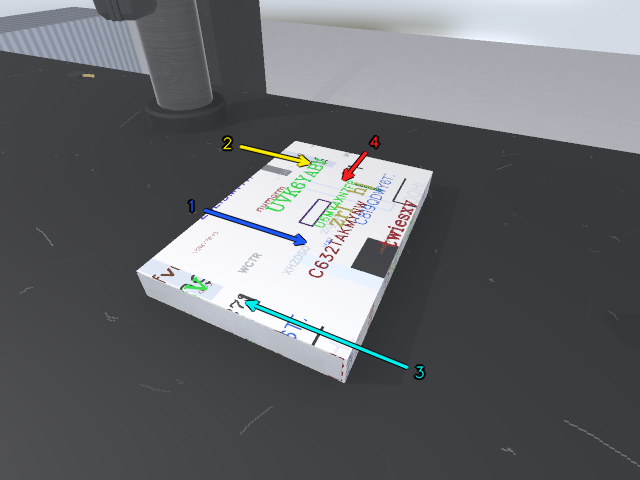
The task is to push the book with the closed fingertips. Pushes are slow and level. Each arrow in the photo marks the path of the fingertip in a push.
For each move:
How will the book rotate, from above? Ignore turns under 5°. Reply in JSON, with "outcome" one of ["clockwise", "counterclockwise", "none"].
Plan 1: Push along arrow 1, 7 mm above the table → {"outcome": "counterclockwise"}
